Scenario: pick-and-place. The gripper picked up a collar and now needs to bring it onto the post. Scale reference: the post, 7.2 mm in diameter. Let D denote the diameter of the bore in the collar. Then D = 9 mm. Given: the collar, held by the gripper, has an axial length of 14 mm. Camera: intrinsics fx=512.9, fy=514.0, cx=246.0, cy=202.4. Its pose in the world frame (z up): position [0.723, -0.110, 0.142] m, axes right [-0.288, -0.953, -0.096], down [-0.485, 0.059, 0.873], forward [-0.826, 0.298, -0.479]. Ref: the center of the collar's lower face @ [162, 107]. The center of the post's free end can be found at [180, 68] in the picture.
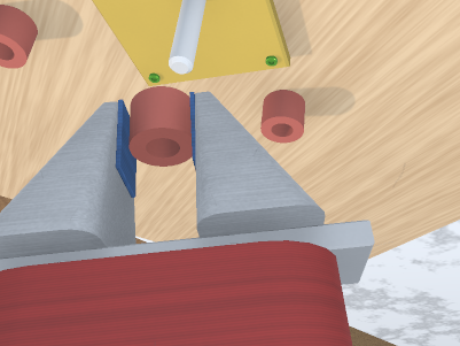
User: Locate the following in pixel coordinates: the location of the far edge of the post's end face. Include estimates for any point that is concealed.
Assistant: [178, 73]
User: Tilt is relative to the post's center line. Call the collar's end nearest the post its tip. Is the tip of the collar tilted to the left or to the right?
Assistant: The tip is tilted to the left.
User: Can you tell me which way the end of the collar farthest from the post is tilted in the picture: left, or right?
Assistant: Right
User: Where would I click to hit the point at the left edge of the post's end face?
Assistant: [171, 65]
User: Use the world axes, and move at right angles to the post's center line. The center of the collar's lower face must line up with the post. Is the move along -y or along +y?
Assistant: -y
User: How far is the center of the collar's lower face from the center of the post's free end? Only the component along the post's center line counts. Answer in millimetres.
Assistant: 12.9 mm
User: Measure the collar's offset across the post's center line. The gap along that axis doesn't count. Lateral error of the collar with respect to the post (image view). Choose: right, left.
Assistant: Left
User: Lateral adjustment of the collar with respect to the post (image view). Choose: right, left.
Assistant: Right
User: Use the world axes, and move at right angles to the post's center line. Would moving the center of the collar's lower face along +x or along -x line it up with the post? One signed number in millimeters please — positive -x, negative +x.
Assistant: -1.1
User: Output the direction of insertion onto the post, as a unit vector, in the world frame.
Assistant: [0.00, 0.00, -1.00]
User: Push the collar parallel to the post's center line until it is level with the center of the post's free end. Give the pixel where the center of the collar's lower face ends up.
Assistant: [170, 72]
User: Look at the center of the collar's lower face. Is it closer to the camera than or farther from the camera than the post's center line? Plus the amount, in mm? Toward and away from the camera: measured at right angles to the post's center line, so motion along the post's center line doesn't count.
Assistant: 2.9 mm farther
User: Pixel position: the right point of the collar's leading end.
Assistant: [193, 110]
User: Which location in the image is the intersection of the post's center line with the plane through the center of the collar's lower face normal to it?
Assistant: [172, 103]
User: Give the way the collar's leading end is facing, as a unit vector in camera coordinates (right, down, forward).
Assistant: [-0.09, -0.87, 0.48]
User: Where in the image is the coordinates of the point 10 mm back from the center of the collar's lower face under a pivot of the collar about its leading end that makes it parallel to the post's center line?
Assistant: [156, 136]
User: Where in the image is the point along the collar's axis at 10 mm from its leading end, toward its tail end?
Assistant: [162, 136]
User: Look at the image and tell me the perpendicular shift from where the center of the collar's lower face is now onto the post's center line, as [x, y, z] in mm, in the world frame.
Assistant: [1.1, -3.6, 0.0]
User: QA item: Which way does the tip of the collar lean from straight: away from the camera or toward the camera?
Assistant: The tip leans 3° away from the camera.
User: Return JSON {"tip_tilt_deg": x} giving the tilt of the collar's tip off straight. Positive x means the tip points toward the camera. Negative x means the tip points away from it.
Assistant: {"tip_tilt_deg": -3}
